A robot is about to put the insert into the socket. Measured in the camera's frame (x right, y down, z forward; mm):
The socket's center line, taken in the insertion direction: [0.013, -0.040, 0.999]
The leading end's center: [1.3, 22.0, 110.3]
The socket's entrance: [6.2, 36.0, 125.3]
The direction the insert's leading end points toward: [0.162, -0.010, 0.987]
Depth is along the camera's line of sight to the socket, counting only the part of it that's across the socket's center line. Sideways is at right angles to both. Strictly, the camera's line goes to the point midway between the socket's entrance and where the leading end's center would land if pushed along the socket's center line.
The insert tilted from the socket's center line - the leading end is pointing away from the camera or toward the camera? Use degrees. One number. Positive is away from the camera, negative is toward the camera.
2

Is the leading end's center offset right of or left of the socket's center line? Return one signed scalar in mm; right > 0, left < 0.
-4

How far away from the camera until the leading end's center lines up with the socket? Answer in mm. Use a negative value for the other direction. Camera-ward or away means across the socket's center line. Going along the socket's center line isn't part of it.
15

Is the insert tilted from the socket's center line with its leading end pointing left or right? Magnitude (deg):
right, 8°
